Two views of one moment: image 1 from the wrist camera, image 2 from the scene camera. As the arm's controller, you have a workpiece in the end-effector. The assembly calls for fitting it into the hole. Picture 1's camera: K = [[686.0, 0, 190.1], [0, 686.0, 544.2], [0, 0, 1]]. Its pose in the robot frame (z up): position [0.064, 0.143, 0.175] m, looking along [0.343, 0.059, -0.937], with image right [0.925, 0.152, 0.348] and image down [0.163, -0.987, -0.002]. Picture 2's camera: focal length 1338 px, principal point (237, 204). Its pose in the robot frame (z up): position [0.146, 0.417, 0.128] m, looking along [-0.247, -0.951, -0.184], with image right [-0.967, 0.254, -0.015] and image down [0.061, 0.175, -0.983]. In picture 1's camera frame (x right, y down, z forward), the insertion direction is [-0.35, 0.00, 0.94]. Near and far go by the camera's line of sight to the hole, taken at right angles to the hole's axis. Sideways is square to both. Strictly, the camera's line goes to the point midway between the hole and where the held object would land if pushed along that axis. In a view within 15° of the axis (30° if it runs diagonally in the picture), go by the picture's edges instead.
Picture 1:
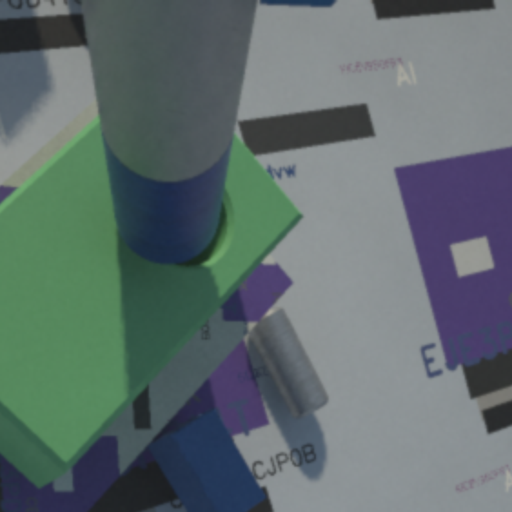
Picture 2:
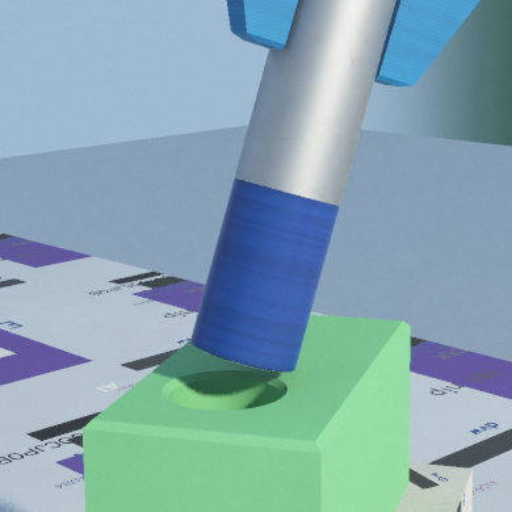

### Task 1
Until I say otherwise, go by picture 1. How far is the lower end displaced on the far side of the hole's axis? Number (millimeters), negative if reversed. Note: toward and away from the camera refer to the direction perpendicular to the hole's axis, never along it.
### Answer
-4.7

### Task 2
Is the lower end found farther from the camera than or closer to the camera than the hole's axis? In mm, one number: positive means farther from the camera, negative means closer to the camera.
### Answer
-4.7

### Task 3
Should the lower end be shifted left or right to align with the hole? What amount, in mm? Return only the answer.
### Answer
right, 2.2 mm

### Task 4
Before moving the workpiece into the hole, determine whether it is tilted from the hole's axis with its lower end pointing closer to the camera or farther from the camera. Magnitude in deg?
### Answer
farther, 11.5 degrees

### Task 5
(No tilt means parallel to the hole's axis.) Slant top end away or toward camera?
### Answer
away

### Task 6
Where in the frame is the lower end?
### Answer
(166, 212)

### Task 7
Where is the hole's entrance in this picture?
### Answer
(182, 212)

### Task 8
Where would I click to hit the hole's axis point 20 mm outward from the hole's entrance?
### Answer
(226, 154)

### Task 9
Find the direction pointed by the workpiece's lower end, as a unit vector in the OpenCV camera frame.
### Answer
[-0.04, -0.02, 1.00]

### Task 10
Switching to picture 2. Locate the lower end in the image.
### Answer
(242, 357)

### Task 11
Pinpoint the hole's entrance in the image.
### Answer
(224, 389)

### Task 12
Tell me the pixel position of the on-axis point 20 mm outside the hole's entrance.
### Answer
(222, 272)

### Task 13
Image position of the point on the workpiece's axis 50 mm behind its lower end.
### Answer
(320, 69)

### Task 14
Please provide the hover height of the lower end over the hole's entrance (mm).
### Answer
4.2 mm

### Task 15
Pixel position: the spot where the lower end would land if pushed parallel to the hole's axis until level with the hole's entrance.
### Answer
(242, 381)

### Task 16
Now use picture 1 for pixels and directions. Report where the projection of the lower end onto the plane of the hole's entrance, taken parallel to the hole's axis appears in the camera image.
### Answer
(159, 223)
